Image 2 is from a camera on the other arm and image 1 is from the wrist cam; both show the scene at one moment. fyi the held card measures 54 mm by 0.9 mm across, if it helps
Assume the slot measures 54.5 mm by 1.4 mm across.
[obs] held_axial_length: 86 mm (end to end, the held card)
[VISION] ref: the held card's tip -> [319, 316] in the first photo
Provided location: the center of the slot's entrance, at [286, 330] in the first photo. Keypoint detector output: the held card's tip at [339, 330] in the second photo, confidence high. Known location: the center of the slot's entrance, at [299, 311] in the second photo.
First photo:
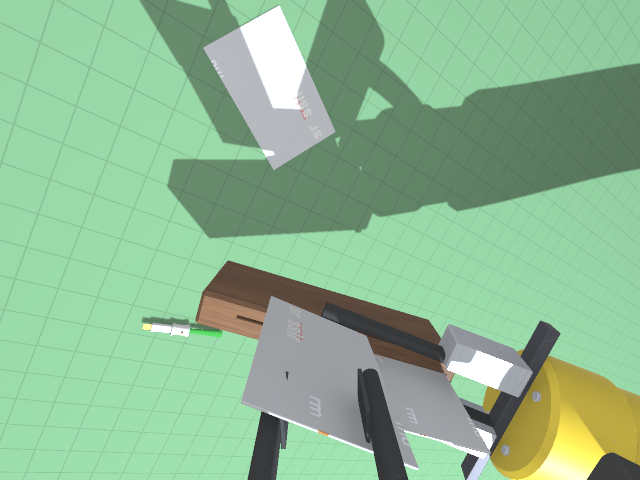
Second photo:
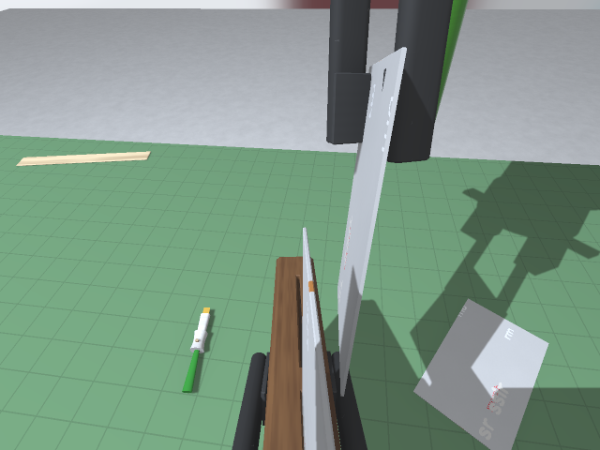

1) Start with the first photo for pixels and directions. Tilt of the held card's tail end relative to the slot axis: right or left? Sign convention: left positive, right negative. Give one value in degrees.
-1
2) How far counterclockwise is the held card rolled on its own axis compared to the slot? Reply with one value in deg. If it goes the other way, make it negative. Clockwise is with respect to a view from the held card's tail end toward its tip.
-7
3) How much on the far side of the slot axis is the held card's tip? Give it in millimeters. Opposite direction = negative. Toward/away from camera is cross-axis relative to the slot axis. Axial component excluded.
-10.1
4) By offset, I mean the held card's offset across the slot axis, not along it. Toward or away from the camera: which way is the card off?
Toward the camera
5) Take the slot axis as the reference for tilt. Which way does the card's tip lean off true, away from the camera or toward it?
Away
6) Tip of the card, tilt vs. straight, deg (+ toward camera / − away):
-4°
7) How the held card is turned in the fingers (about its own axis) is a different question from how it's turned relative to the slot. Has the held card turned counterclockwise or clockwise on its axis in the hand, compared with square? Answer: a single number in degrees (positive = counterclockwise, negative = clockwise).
-27
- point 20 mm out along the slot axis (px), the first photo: [283, 351]
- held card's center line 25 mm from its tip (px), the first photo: [321, 338]
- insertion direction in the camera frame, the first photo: [-0.01, -0.24, 0.97]
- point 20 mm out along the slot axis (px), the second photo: [299, 267]
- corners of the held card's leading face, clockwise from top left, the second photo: [337, 290], [339, 290], [343, 392], [340, 392]
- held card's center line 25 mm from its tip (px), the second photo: [349, 269]
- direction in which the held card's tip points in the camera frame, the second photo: [-0.08, 0.92, 0.39]
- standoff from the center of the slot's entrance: 1.8 mm
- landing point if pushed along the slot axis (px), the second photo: [339, 335]
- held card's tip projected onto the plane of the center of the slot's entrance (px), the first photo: [319, 315]
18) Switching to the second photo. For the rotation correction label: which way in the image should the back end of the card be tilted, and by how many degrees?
Left, 5°
